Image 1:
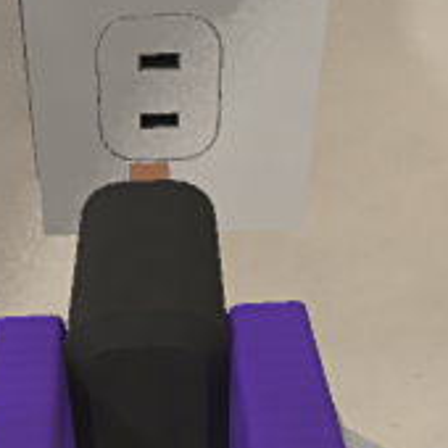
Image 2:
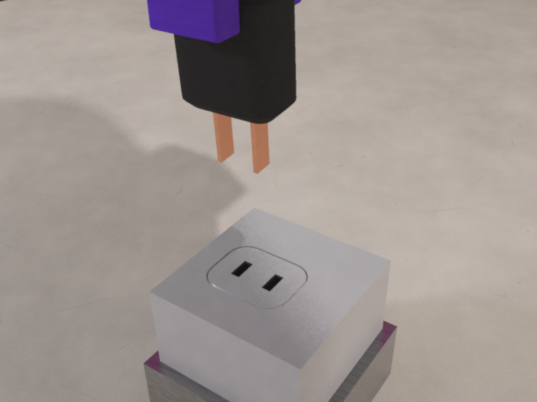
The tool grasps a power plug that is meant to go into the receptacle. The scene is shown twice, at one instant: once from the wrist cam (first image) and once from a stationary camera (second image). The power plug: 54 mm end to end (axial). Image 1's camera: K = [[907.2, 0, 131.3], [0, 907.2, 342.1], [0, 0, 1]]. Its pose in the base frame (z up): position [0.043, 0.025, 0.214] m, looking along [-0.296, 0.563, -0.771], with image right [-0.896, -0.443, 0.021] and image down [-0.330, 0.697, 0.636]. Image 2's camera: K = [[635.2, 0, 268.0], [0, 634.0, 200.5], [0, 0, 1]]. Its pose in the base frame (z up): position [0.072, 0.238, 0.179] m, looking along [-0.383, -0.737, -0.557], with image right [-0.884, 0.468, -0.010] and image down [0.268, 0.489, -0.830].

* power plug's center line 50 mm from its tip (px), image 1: (150,407)
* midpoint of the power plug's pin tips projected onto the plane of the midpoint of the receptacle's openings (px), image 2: (248,279)
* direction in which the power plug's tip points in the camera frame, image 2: [0.04, 0.82, 0.58]
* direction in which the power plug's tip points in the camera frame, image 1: [0.02, -0.63, 0.78]

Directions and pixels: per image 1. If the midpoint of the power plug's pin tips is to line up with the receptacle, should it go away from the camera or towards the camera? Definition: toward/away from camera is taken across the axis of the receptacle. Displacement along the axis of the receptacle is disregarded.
away
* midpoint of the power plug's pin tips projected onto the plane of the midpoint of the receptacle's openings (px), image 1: (142,86)

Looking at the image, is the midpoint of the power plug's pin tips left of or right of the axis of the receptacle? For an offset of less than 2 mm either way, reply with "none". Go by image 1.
left

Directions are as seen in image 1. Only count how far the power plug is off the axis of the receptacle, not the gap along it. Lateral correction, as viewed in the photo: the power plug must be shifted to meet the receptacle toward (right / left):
Right

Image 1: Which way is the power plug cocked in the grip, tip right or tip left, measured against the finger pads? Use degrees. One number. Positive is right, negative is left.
2
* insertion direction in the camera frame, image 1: [-0.02, -0.64, 0.77]

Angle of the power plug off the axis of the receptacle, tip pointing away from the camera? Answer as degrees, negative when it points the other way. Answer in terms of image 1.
1

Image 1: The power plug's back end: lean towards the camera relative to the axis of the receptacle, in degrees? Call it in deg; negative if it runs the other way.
1
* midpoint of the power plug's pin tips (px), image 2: (243,163)
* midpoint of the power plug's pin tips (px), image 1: (151,200)
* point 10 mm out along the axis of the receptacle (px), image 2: (256,252)
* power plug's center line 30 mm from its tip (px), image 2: (236,68)
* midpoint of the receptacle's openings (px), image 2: (257,275)

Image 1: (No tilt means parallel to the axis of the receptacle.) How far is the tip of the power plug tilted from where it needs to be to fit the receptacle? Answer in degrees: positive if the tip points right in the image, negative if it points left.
+2°

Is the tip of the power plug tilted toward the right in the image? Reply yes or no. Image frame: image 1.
yes
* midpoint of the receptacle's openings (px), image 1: (159,91)

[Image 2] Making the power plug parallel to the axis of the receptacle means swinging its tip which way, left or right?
left

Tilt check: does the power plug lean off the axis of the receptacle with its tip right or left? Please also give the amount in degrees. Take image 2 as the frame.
right, 2°
